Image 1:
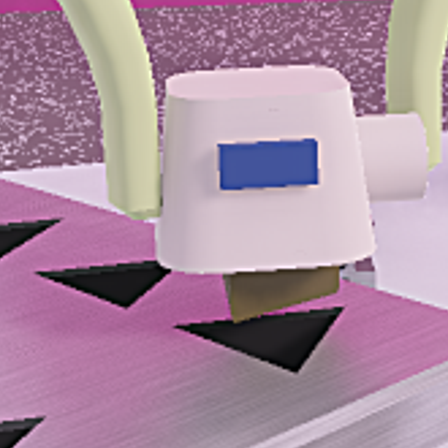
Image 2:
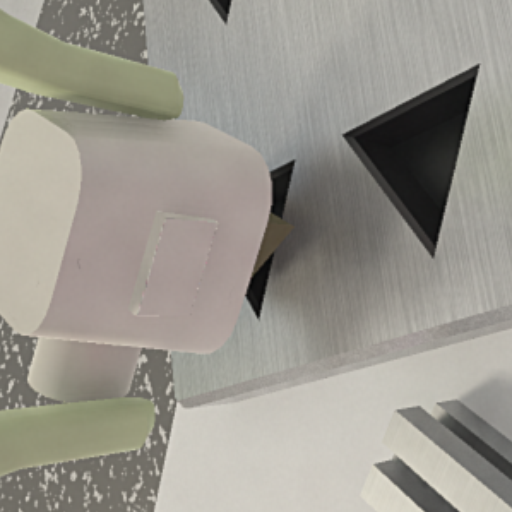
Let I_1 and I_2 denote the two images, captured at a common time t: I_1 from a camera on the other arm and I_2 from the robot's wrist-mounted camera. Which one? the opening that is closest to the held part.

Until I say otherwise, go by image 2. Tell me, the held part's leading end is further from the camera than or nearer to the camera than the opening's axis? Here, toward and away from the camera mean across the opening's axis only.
nearer

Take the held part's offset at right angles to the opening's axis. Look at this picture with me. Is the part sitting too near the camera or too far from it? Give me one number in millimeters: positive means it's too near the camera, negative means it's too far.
+6.2 mm

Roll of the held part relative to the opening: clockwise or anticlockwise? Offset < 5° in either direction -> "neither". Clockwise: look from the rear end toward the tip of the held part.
clockwise

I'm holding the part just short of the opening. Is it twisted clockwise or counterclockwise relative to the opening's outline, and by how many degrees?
Clockwise, 37 degrees.
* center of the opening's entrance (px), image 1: x=270, y=333
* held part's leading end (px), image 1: x=264, y=298
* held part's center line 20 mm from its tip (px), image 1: x=260, y=182
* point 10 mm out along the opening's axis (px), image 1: x=268, y=275
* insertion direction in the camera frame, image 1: [0.04, 0.96, 0.27]
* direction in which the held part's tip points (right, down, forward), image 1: [0.04, 0.96, 0.27]
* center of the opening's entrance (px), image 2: x=248, y=229
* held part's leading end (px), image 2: x=250, y=238
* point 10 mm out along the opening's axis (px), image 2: x=200, y=224
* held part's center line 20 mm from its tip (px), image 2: x=141, y=228
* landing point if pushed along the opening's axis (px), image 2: x=268, y=239
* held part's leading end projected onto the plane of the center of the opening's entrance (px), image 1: x=265, y=320
